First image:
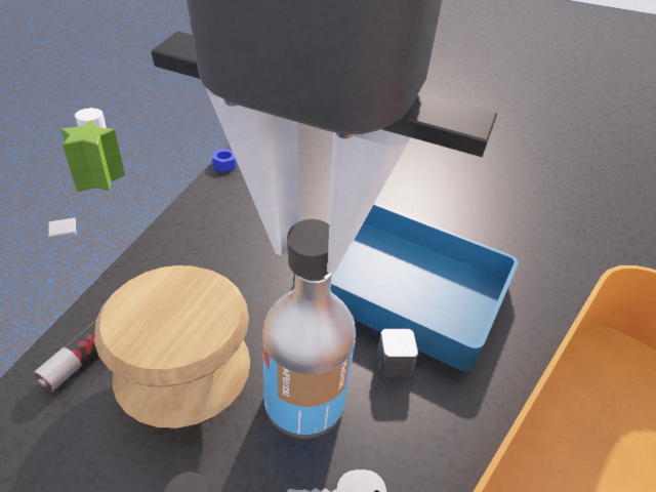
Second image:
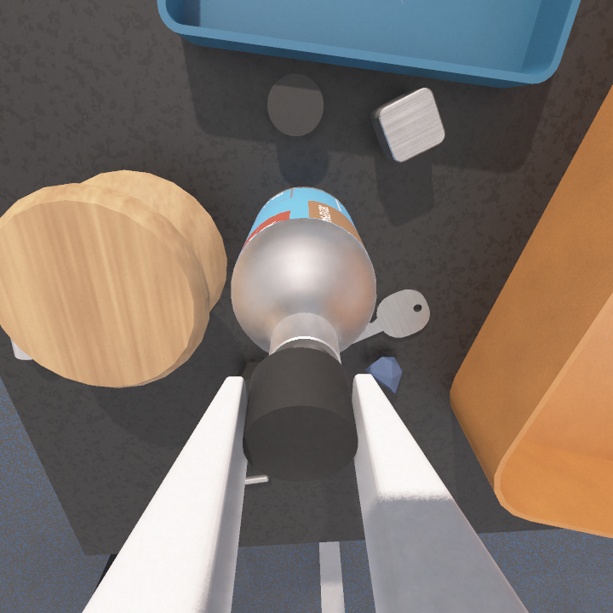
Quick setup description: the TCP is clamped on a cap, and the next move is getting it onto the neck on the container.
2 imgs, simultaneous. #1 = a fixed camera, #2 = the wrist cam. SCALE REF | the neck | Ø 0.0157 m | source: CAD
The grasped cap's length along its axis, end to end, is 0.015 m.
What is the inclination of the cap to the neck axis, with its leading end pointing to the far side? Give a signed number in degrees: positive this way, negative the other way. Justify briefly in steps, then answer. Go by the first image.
Leading end at (311,261)
10 mm back along its center line: (312,245)
If it were straight, that would be at (312,243)
The difference has a component of 2.1 px to the near side
At about 1.64 px/mm, that's 2.1 / 1.64 = 1.3 mm
Its rear end leans asin(1.3 / 10) = 7° that way, so its leading end points to the far side
=> +7
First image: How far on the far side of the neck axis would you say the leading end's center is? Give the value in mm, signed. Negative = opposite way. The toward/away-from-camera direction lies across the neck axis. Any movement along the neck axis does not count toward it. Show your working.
The first image: leading end at (311,261), neck at (313,268)
The second image: leading end at (299,384), neck at (304,369)
Let g be the gap along the axis, d the offset away from the first image's camera, and s the offset to the right in the first image
s ≈ -1.1 mm
In the first image it looks 3.2 mm out along the axis: 0.72 g + 0.7 d = 3.2
In the second image it looks 3.0 mm out along the axis: 0.56 g - 0.77 d - 0.3 s = 3.0
Solving: g = 4.6 mm, d = -0.1 mm
=> -0.1
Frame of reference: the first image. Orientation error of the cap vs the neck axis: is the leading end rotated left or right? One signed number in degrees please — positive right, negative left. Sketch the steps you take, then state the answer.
Leading end at (311,261)
10 mm back along its center line: (312,245)
If it were straight, that would be at (312,243)
The difference has a component of 0.8 px left
At about 2.48 px/mm, that's 0.8 / 2.48 = 0.3 mm
Its rear end leans asin(0.3 / 10) = 2° that way, so its leading end points right
=> +2
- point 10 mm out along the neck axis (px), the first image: (315,251)
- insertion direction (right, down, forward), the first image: [-0.07, 0.75, 0.66]
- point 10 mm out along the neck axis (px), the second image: (304,399)
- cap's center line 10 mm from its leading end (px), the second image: (300,423)
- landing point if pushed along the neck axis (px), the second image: (299,372)
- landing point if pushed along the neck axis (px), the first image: (311,268)
